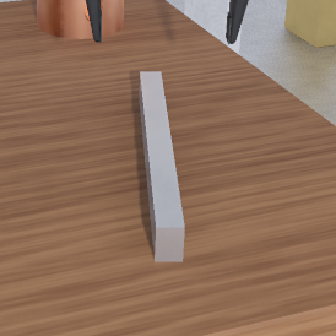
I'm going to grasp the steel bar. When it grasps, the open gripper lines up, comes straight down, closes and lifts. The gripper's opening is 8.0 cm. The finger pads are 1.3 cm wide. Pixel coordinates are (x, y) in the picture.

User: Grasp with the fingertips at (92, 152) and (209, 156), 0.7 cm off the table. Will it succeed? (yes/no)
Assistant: yes
